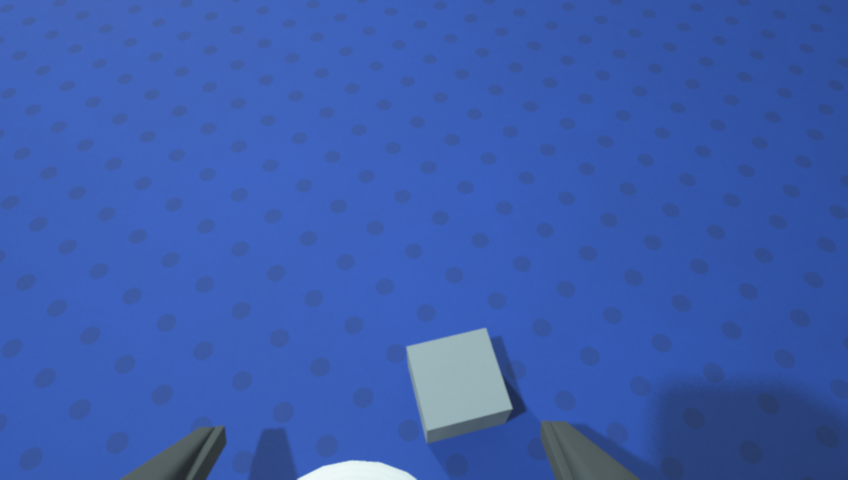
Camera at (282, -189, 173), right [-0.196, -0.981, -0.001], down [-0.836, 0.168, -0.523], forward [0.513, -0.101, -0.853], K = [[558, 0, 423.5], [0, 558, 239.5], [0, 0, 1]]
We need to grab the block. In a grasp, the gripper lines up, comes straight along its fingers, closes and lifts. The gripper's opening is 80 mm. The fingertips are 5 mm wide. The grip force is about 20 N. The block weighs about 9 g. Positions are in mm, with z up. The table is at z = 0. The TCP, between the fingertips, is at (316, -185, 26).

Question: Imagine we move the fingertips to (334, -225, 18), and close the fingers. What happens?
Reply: A finger catches its edge, and pushes it aside.
